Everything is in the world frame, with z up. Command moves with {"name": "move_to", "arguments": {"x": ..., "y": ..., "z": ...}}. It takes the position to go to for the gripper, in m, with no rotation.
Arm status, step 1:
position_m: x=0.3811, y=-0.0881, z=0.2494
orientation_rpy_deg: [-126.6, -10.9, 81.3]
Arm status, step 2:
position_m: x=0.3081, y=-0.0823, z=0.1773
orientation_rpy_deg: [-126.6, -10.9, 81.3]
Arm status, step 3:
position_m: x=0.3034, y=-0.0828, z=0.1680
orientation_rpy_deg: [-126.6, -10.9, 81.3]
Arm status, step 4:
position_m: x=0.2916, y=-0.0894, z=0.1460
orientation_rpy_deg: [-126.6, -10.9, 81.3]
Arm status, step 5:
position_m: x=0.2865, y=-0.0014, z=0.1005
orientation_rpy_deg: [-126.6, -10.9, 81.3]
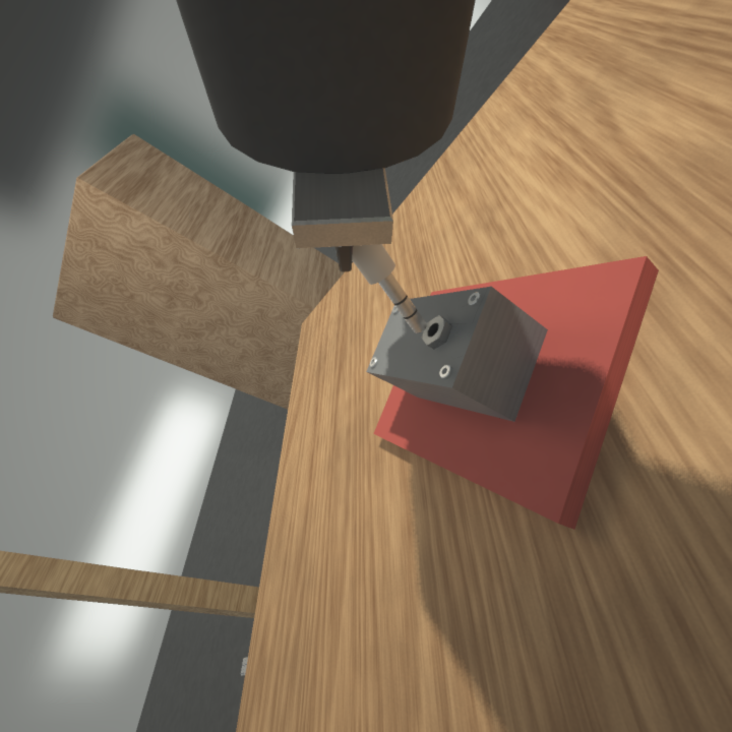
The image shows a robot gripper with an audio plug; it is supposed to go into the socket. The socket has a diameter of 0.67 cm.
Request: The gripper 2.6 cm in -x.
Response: {"name": "move_to", "arguments": {"x": 0.2605, "y": -0.0014, "z": 0.1005}}

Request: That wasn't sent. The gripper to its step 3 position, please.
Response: {"name": "move_to", "arguments": {"x": 0.3034, "y": -0.0828, "z": 0.1680}}

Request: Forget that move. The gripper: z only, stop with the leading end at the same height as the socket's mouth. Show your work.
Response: Now at x=0.2865, y=-0.0014, z=0.1005
Move by x=0.0000, y=0.0000, z=-0.0023
x: 0.2865 + 0.0000 = 0.2865
y: -0.0014 + 0.0000 = -0.0014
z: 0.1005 - 0.0023 = 0.0982
=> {"name": "move_to", "arguments": {"x": 0.2865, "y": -0.0014, "z": 0.0982}}
